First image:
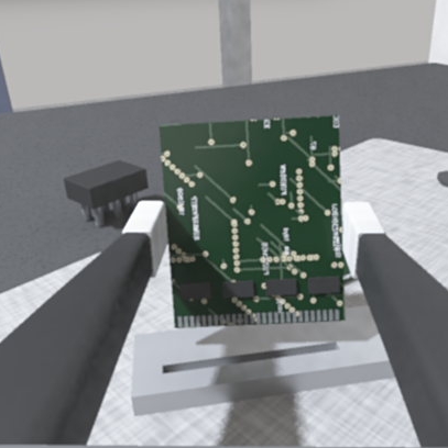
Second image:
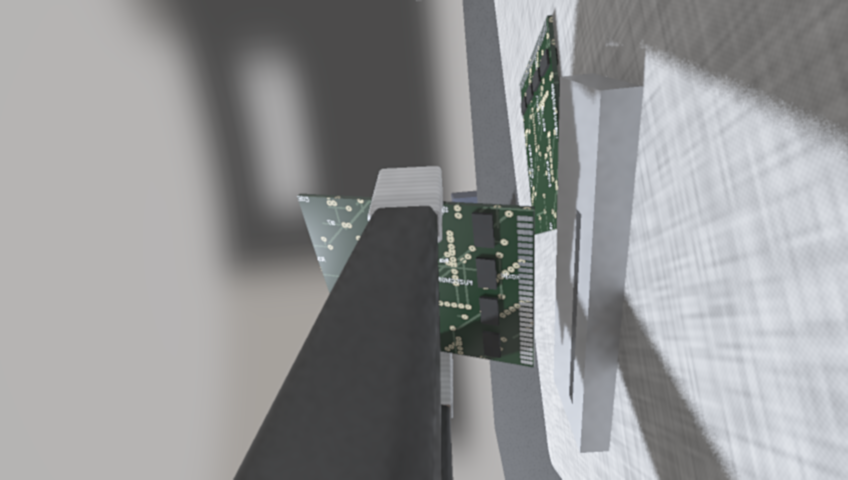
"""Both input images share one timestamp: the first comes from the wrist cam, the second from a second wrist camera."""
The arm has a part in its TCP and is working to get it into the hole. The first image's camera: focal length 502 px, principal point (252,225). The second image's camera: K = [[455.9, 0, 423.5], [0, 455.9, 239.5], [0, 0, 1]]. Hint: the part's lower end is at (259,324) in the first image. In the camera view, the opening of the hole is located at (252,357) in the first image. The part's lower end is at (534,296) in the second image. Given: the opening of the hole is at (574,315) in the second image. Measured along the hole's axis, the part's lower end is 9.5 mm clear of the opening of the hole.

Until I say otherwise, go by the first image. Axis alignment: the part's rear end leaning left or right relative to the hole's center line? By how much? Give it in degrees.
1.6° left
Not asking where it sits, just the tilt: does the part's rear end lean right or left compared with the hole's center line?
left
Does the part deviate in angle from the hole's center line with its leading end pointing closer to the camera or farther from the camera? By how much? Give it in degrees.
19.4° closer
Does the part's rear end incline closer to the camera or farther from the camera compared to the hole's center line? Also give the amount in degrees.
19.4° farther
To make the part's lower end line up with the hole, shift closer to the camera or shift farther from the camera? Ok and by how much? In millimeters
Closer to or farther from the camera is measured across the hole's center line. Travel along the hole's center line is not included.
5.4 mm closer
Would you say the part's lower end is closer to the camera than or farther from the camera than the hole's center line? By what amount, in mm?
5.4 mm farther
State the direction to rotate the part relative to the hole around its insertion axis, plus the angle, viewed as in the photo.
counterclockwise, 10.3°
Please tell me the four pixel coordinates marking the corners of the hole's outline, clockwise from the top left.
(162,365), (336,341), (339,349), (162,373)
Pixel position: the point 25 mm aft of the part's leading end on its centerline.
(255,250)
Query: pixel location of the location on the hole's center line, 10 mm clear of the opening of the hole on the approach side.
(251,333)
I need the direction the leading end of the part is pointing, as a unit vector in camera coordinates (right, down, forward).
[0.05, 0.99, 0.13]
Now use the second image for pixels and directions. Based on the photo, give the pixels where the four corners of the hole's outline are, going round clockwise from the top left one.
(576,208), (581,214), (572,405), (568,395)
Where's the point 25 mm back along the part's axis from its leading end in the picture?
(447,286)
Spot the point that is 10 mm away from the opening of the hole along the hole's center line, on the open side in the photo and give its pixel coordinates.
(536,318)
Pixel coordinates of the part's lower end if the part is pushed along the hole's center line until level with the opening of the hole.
(569,294)
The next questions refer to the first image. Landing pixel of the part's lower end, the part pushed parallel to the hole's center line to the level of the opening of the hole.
(260,346)
